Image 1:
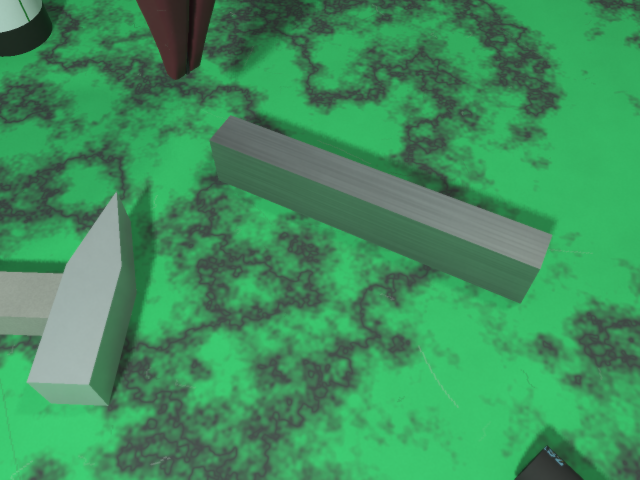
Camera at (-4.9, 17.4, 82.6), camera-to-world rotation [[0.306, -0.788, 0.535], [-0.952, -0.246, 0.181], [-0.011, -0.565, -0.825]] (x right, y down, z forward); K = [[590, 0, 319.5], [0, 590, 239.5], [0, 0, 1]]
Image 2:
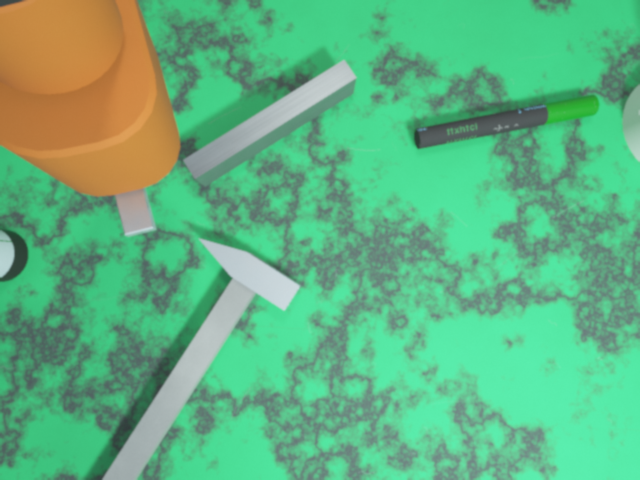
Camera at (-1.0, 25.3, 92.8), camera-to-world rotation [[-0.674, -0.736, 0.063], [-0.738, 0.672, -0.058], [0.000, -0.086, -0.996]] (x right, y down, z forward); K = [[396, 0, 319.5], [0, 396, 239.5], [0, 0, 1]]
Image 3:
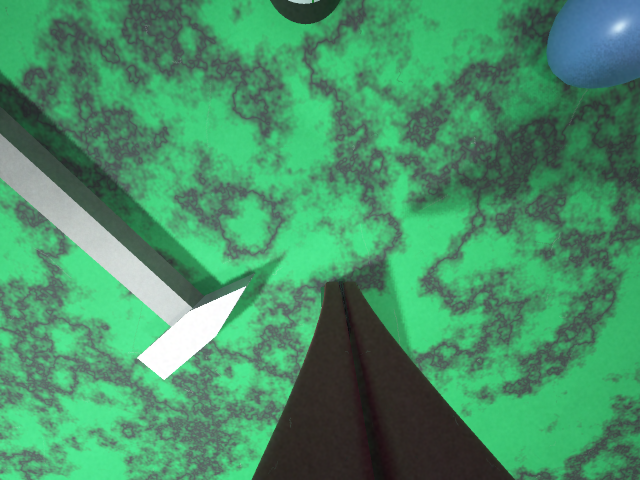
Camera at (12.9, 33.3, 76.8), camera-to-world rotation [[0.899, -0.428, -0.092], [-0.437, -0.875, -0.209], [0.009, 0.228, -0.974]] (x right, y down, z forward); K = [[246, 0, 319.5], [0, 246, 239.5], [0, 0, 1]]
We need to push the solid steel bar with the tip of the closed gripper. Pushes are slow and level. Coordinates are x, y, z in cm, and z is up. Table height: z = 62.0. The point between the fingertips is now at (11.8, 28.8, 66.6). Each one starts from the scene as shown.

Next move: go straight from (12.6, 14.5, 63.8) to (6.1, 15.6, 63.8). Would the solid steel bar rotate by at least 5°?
Yes

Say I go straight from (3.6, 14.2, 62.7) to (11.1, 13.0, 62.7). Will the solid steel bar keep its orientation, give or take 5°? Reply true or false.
false

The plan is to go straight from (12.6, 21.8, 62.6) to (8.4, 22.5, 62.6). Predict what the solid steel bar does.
It slides, and turns counterclockwise by about 30° (seen from above).

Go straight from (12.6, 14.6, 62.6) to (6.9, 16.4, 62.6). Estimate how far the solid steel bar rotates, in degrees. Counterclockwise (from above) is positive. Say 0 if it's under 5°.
-28

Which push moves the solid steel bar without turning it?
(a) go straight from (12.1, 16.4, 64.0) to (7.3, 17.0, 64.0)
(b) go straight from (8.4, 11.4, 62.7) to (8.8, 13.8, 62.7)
(b)

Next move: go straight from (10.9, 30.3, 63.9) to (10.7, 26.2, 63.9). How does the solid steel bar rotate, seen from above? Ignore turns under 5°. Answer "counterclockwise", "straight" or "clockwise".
straight

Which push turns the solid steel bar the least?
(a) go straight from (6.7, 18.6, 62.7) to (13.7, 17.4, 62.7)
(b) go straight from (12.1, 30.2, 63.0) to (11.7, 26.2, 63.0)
(b)

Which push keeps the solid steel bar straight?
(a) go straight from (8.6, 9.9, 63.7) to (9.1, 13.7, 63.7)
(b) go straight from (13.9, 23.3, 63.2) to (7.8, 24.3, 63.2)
(a)

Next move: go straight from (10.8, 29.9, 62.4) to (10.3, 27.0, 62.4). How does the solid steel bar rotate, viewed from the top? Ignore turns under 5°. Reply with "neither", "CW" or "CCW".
neither
